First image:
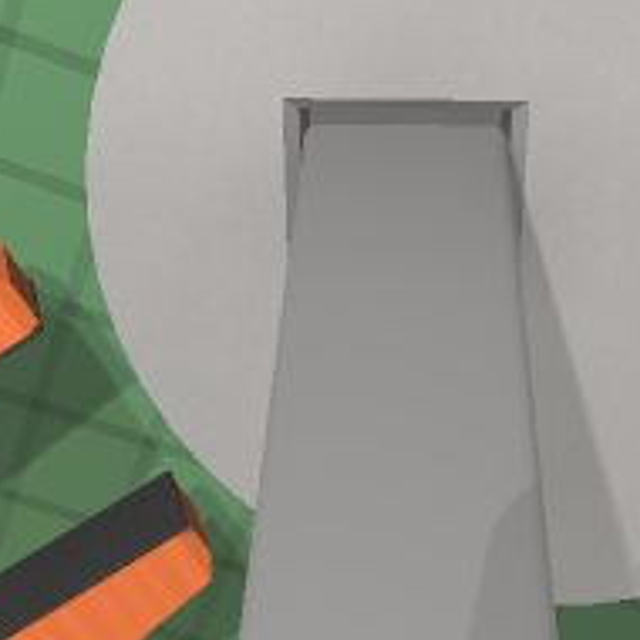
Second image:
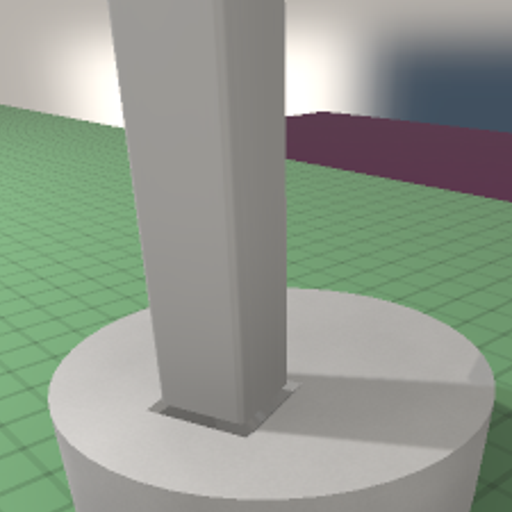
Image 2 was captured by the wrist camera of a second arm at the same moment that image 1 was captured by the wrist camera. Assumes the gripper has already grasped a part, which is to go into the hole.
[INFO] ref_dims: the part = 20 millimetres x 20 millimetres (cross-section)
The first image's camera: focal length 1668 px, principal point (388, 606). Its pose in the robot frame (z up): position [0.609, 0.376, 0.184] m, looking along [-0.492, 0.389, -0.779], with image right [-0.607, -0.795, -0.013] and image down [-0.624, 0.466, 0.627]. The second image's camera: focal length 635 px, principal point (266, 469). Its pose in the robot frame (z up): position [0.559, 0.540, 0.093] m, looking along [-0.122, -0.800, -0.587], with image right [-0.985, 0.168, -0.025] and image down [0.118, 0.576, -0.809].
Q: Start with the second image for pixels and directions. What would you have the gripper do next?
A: It's lined up and straight, so push it straight in.
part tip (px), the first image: (404, 219)
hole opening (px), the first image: (404, 214)
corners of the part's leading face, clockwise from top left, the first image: (303, 123), (507, 126), (497, 308), (308, 305)
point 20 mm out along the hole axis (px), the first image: (403, 309)
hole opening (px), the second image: (226, 396)
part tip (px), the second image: (226, 391)
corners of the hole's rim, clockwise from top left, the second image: (156, 408), (210, 366), (293, 385), (245, 432)
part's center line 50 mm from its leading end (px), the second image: (207, 124)
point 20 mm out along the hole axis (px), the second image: (220, 306)
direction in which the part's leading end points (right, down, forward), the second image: [0.02, 0.81, 0.59]
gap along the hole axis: 1.2 mm
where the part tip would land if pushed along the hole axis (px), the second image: (226, 396)
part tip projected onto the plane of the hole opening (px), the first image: (404, 214)
